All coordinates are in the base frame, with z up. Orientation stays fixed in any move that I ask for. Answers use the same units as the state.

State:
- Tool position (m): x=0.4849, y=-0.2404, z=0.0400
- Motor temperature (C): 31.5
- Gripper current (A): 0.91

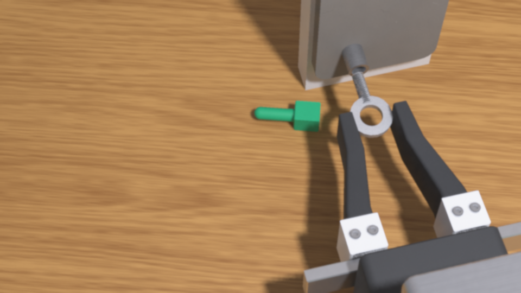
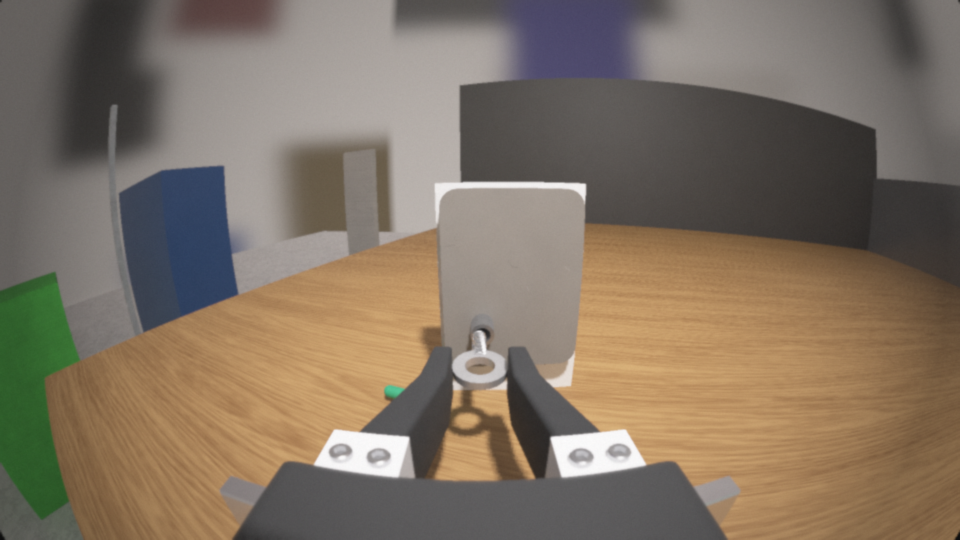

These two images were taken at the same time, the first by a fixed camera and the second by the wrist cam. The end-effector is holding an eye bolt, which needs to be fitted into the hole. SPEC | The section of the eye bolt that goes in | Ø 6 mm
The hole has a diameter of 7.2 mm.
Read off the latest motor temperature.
31.5 C
